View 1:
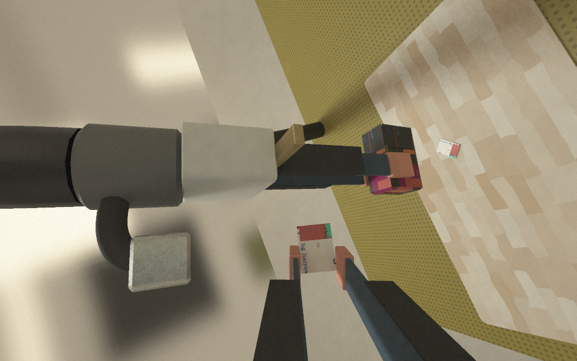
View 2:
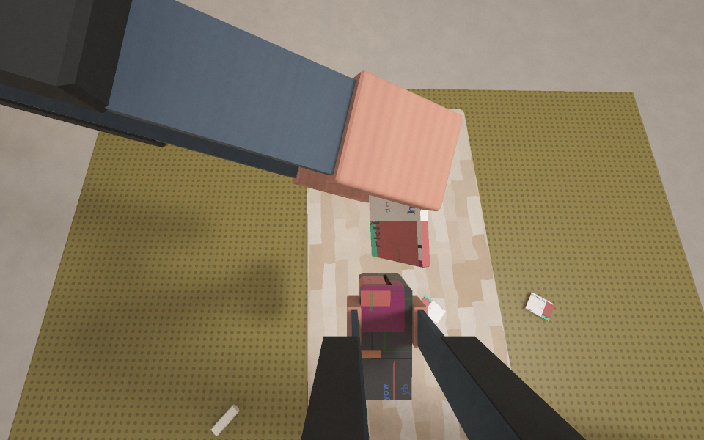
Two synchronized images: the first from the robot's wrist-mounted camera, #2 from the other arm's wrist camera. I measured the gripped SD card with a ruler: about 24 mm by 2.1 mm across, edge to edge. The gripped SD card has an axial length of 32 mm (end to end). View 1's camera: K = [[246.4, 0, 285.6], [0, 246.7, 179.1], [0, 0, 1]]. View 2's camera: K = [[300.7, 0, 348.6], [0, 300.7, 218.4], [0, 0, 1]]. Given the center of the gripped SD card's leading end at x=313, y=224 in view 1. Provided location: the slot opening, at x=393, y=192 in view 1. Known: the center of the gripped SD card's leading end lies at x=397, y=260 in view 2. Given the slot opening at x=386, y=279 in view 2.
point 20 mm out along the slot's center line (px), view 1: x=397, y=214
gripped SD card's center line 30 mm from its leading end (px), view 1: x=318, y=268
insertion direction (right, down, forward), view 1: [-0.06, -0.97, 0.24]
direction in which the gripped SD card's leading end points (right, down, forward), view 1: [-0.09, -0.96, 0.28]
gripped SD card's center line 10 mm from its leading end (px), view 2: x=395, y=223
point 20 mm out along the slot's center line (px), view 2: x=386, y=244
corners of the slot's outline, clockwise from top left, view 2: x=381, y=274, x=386, y=274, x=391, y=284, x=386, y=284
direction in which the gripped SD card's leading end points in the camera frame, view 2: [0.05, 1.00, 0.02]
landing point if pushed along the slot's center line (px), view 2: x=396, y=357
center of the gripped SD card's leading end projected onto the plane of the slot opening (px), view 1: x=310, y=189
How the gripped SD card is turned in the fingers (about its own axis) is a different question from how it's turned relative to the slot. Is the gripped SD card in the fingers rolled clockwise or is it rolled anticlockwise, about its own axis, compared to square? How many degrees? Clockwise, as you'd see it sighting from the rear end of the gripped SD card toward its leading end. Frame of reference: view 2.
anticlockwise, 2.8°
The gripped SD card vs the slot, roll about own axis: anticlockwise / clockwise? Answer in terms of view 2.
anticlockwise
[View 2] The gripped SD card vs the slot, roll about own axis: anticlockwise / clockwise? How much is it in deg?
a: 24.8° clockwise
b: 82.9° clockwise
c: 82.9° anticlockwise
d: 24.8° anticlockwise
d
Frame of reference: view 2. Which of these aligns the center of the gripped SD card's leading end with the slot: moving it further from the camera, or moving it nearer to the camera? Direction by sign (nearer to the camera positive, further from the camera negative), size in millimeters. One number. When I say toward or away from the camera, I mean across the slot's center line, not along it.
-89.1
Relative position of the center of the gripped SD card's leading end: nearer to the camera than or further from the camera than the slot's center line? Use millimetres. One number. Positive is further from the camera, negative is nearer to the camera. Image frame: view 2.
-89.1
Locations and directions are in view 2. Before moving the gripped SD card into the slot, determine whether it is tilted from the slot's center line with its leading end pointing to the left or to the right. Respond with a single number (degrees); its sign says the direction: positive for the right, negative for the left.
3.0
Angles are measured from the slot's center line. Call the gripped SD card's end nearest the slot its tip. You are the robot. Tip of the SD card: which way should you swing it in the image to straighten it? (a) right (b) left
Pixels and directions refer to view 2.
b
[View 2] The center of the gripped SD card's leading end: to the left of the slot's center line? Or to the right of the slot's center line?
right
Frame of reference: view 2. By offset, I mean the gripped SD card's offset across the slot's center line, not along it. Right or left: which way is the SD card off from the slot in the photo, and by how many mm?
Right, 3.7 mm
